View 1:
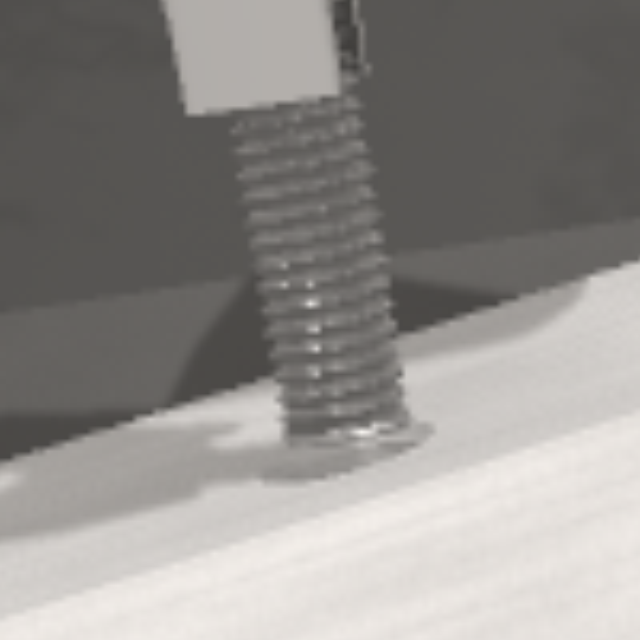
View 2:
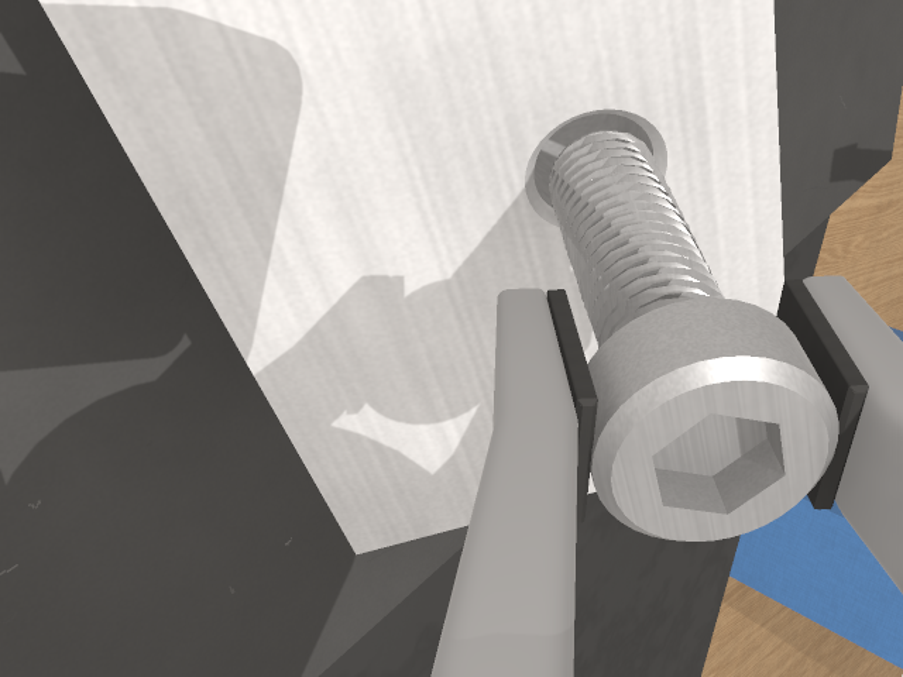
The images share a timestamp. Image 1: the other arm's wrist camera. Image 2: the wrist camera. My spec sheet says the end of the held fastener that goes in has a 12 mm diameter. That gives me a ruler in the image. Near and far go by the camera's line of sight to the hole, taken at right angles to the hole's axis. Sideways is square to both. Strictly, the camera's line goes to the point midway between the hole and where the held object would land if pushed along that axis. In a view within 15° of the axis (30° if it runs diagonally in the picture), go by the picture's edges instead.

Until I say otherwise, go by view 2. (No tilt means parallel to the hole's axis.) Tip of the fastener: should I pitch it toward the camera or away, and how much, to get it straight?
Toward, 7.6°
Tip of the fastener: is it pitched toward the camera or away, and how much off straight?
Away, 7.6°
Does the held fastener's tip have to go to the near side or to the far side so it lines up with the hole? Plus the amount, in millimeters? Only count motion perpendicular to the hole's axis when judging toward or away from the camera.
far side, 0.6 mm
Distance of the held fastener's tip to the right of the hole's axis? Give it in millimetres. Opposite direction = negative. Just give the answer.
+0.3
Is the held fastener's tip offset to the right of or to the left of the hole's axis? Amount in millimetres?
right, 0.3 mm
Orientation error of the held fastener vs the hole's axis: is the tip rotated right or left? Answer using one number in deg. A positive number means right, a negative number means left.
0.0
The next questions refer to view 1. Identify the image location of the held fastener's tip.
(348, 432)
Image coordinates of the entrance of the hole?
(347, 452)
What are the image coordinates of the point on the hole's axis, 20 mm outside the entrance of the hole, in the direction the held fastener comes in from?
(279, 232)
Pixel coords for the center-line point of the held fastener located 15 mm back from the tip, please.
(319, 261)
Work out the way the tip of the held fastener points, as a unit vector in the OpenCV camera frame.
[0.13, 0.94, 0.31]
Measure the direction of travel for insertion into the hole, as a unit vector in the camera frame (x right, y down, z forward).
[0.25, 0.90, 0.36]
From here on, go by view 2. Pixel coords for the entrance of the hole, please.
(596, 173)
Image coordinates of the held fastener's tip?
(601, 177)
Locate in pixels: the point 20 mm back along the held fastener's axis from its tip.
(641, 276)
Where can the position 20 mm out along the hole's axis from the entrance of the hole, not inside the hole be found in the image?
(643, 289)
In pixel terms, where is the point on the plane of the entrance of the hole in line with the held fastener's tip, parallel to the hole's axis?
(597, 168)
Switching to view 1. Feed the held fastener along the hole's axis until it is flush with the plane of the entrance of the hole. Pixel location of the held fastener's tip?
(353, 451)
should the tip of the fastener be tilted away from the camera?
yes
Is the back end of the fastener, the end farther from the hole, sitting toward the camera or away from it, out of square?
Away from it
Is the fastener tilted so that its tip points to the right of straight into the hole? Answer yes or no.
no
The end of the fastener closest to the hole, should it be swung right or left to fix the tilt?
It should be swung right.
